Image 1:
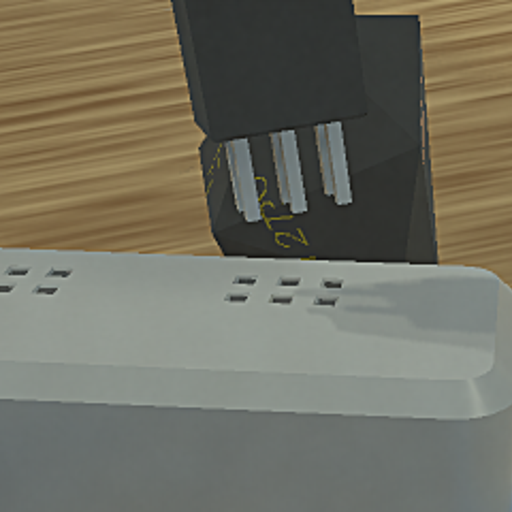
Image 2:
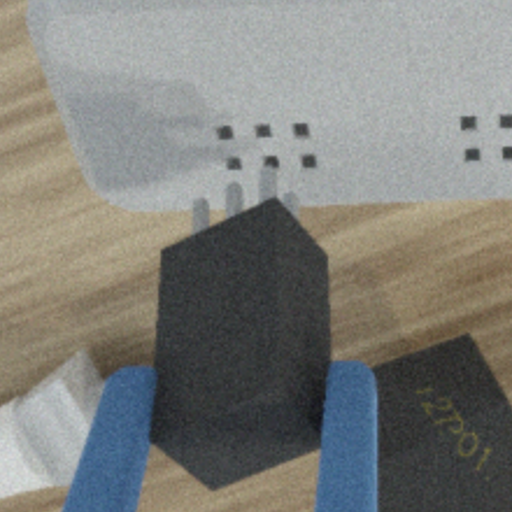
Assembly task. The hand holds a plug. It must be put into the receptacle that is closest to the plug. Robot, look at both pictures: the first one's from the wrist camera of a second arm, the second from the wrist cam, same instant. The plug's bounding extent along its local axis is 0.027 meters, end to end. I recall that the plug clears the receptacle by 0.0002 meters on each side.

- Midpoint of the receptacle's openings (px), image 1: (285, 289)
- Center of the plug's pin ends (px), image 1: (293, 205)
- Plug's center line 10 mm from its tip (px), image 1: (271, 69)
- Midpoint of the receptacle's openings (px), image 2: (266, 148)
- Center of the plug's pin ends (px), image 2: (246, 199)
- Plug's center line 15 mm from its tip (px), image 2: (244, 324)
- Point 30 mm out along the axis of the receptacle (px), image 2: (210, 388)
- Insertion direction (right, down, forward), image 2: [0.02, -0.76, 0.65]
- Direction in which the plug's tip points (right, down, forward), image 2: [-0.11, -0.79, 0.60]
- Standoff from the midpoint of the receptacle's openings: 6.7 mm
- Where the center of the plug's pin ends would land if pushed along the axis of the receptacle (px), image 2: (257, 152)
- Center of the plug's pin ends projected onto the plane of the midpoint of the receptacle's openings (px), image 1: (297, 288)
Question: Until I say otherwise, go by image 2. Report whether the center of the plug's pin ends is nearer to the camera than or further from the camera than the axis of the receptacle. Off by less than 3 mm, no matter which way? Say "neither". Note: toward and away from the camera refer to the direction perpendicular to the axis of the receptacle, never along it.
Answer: neither
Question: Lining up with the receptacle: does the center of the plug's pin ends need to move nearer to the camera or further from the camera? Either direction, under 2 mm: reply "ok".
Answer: ok
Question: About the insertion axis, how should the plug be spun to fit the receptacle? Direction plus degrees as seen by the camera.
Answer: CW 22.2°
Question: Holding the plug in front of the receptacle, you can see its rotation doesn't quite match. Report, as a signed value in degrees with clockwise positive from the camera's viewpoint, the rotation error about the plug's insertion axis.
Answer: -22.2 degrees
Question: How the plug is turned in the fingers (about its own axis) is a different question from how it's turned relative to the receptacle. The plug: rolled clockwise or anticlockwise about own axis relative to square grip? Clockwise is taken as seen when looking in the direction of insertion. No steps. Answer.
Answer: Anticlockwise
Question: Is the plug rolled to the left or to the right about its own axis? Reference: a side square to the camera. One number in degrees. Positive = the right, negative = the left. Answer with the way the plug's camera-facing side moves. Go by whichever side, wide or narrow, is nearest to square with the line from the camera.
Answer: -35.1
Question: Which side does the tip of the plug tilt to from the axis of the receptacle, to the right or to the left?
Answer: Left
